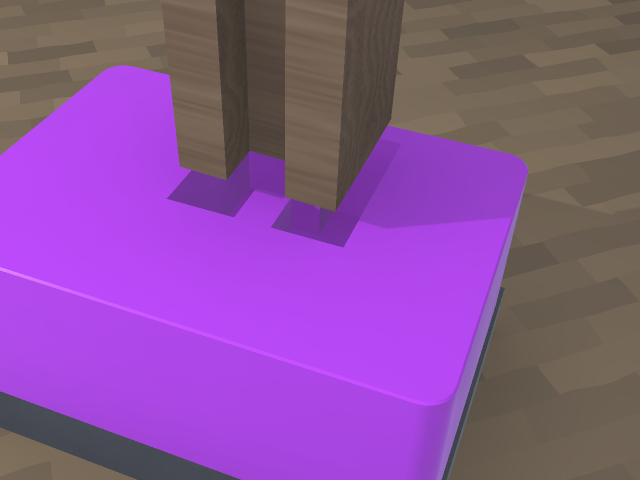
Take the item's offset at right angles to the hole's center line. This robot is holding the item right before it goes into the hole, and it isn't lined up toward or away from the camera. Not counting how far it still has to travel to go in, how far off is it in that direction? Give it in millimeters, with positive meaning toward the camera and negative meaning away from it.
-1.2 mm
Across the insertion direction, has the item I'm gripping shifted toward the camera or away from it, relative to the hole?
It has shifted away from the camera.
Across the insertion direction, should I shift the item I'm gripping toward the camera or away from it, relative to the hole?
I should shift it toward the camera.
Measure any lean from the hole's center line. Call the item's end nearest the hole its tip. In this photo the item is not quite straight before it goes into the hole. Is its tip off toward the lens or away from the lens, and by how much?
Away from the lens, 2°
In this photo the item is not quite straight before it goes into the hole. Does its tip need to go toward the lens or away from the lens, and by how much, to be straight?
Toward the lens, 2°
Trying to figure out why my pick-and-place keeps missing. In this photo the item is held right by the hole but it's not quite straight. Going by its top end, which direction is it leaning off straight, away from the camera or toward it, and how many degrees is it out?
Toward the camera, 2°
